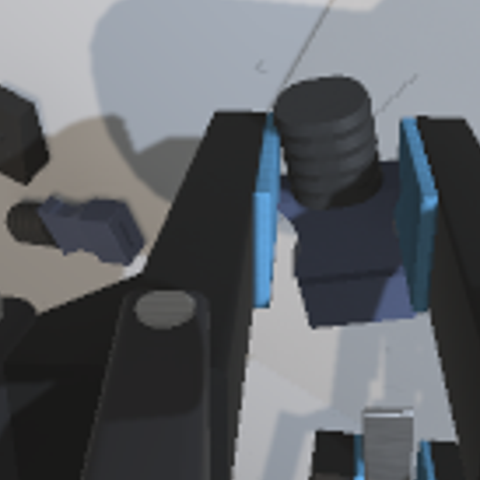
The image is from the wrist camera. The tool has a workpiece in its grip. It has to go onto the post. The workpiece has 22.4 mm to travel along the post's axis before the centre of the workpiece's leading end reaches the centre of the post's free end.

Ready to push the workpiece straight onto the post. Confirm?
No. Tilt the workpiece's rear end 7 degrees to the right, pivoting on its leading end. Shift the workpiece 3.9 mm to the right and 4.6 mm toward the viewer. Then push it straight on.

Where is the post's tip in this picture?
[387, 410]

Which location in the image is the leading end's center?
[362, 301]

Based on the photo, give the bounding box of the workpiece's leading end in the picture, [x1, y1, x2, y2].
[309, 273, 417, 330]

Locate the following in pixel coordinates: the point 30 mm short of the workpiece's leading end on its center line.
[331, 153]

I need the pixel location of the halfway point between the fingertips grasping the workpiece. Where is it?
[338, 163]

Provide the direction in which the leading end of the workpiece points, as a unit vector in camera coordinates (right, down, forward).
[0.17, 0.76, 0.63]

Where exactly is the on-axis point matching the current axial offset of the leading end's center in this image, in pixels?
[387, 324]

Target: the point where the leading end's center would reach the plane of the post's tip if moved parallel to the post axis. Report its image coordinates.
[364, 387]
